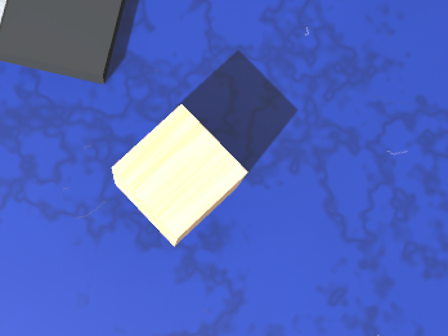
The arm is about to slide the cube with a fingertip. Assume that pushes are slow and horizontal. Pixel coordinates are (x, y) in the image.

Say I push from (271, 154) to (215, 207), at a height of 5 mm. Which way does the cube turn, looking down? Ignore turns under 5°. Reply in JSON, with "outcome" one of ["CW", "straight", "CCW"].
{"outcome": "CW"}
